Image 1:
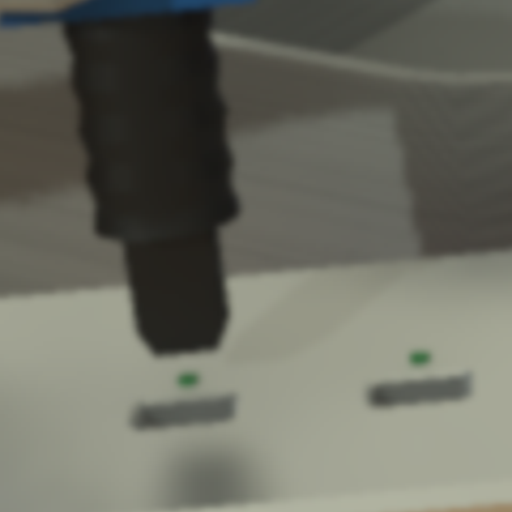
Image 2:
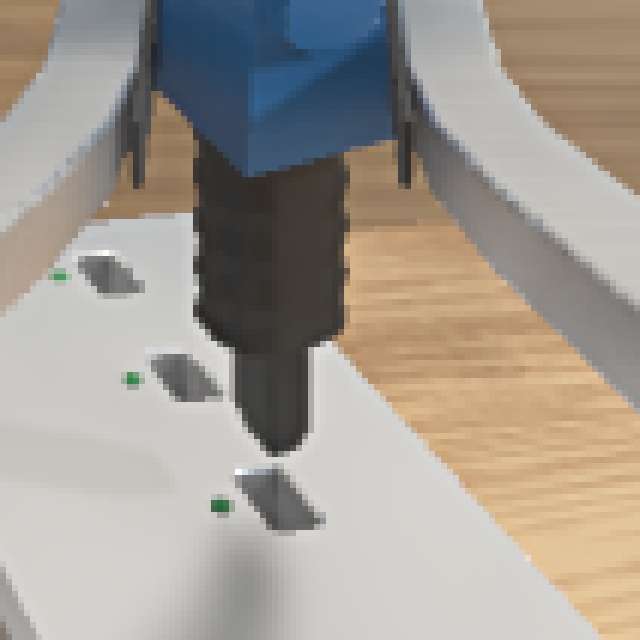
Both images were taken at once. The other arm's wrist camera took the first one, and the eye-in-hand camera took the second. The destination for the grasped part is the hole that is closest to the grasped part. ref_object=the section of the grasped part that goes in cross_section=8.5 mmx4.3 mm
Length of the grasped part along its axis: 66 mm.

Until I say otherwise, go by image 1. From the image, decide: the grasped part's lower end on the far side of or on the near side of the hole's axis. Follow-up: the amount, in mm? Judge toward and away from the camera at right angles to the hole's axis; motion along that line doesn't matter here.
far side, 0.9 mm

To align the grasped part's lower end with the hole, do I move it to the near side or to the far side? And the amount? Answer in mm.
near side, 0.9 mm

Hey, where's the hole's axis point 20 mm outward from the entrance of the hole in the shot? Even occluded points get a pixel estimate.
[150, 216]

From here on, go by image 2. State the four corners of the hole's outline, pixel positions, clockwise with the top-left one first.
[231, 473], [281, 465], [326, 523], [275, 532]

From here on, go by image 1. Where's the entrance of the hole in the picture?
[183, 410]

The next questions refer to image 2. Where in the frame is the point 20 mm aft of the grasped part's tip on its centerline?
[270, 240]

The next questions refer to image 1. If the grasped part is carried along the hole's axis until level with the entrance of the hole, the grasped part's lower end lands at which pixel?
[196, 404]

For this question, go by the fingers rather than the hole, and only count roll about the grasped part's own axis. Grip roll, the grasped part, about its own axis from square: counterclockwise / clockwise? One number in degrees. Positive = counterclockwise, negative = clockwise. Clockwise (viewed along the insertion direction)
28

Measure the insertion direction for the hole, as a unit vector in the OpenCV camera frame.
[0.08, 0.88, 0.48]

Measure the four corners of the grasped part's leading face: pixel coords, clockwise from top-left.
[156, 347], [220, 340], [218, 350], [153, 358]

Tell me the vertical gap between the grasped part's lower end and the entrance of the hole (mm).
5.8 mm

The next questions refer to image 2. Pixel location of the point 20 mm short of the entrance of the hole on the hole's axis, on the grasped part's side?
[306, 299]

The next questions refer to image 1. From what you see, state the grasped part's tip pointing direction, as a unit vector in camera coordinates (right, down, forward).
[0.09, 0.93, 0.35]

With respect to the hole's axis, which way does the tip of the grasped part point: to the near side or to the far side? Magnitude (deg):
near side, 8 degrees

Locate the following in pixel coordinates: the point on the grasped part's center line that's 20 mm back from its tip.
[156, 140]

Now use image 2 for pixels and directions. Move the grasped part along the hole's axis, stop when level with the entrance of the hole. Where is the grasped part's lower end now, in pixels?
[263, 493]

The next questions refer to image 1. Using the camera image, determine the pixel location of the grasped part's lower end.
[187, 349]

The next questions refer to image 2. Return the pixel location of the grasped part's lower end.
[270, 436]

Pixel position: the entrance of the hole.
[278, 498]

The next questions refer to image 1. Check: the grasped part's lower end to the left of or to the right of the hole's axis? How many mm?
right, 1.2 mm

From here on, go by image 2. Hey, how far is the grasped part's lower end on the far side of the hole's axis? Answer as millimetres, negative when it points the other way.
0.4

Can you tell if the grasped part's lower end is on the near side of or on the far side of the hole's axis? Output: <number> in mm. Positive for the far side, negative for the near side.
0.4
